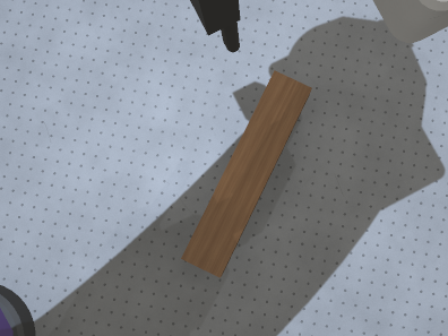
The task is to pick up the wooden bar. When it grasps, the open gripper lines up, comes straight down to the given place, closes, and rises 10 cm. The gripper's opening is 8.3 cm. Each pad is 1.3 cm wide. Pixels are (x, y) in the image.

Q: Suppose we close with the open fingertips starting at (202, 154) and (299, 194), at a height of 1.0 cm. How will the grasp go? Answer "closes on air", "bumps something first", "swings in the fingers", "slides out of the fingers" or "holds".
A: holds
